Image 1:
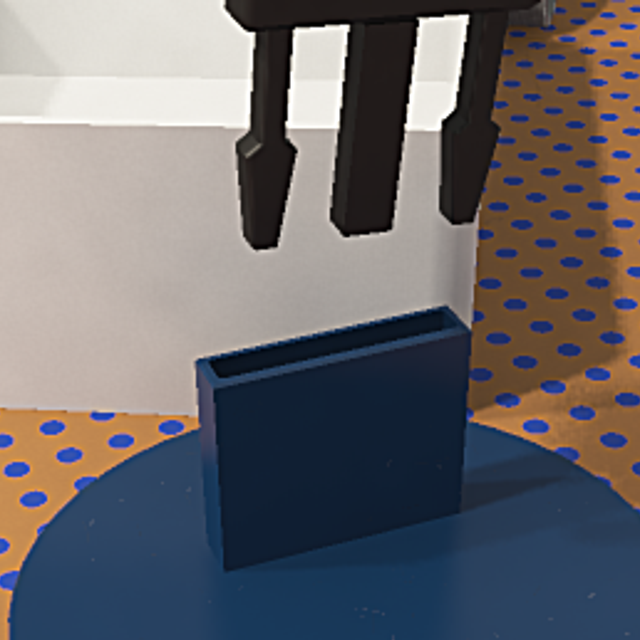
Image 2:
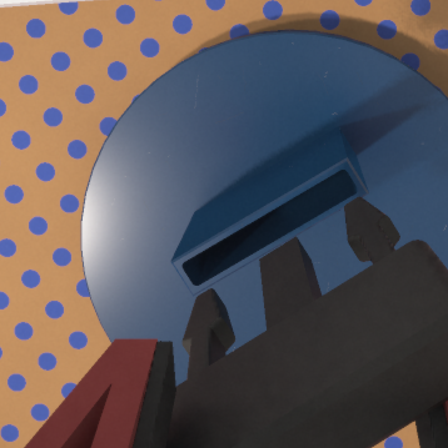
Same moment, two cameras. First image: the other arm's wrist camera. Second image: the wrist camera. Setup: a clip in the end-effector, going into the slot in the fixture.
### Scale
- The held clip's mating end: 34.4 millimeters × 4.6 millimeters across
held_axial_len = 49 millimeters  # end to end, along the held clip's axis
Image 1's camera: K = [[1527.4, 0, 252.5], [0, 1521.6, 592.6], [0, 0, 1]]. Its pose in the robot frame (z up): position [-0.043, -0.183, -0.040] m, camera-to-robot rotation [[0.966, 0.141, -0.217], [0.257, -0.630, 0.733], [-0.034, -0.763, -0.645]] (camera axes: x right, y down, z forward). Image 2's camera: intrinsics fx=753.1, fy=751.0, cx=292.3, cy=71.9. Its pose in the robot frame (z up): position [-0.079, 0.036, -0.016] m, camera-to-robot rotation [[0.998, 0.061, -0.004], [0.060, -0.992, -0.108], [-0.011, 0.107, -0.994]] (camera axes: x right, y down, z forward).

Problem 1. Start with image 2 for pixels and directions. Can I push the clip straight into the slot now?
No. Swing the clip's tail end 5 deg left, pivoting on its leading end. Move the clip 3.2 mm left and 0.9 mm away from the camera. Then push it straight in.
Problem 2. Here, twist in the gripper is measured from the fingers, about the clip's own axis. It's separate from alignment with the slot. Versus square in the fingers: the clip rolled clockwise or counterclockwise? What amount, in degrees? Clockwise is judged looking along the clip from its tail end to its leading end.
31 deg counterclockwise
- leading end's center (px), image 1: [360, 227]
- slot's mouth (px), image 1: [334, 343]
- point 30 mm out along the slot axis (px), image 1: [334, 132]
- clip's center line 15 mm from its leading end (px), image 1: [373, 117]
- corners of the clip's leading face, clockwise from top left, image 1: [241, 233], [460, 206], [476, 222], [253, 250]
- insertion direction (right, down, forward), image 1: [0.03, 0.76, 0.64]
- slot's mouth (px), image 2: [269, 228]
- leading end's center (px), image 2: [285, 258]
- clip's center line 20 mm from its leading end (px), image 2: [296, 311]
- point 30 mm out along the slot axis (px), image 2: [260, 294]
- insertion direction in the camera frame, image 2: [0.01, -0.11, 0.99]
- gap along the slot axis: 17.1 mm
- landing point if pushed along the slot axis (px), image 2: [287, 225]
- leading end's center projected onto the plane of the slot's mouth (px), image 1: [358, 342]
